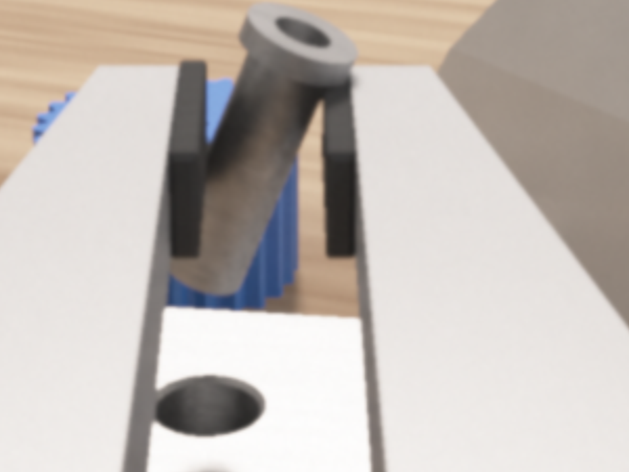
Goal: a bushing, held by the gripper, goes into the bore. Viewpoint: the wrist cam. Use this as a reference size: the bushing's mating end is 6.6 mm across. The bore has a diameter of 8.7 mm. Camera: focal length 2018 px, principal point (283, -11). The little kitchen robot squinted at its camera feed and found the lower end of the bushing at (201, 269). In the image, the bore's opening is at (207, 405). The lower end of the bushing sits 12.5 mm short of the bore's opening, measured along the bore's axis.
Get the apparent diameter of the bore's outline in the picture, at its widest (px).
107 px
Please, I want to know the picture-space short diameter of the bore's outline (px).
57 px
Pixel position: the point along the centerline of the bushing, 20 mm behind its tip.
(294, 52)
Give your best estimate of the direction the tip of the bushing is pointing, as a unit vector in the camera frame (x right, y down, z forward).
[-0.36, 0.87, 0.34]
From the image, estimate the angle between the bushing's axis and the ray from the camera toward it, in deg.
62°
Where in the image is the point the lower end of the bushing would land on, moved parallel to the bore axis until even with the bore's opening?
(203, 407)
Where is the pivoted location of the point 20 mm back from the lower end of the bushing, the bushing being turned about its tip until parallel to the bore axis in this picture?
(198, 32)
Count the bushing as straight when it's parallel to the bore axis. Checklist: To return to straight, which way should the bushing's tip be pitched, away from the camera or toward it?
The tip should be pitched 3° toward the camera.
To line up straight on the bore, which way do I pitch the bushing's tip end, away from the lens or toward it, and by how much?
Toward the lens, 3°
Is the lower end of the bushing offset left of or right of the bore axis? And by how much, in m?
Left, 0.0003 m
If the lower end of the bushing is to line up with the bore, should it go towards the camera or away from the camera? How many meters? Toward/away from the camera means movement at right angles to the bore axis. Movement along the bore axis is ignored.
Away, 0.0004 m
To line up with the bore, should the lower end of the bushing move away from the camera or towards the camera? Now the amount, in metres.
Away, 0.0004 m
